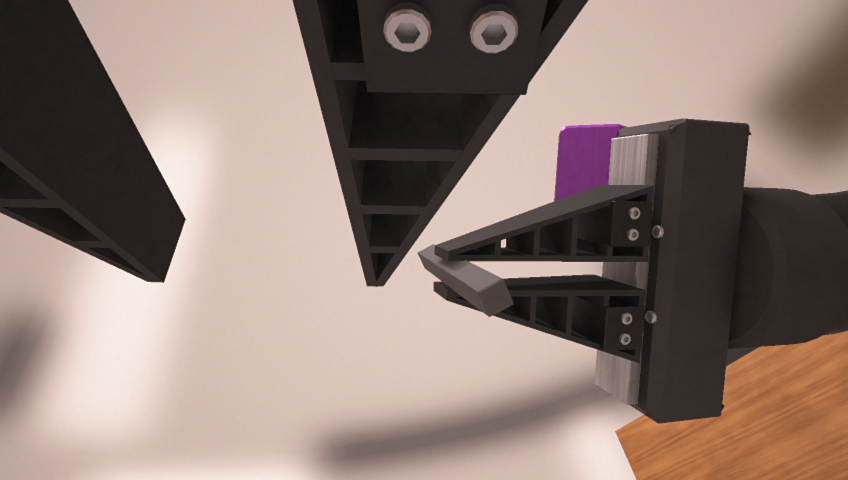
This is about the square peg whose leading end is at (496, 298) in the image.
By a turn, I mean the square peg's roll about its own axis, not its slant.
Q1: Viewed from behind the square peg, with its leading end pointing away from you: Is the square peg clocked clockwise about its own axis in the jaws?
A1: Yes
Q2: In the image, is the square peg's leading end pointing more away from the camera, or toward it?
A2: Toward
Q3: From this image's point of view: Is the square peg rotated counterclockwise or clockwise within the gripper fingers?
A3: Counterclockwise
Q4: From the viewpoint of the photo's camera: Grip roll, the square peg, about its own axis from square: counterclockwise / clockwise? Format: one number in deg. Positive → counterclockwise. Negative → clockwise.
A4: 27
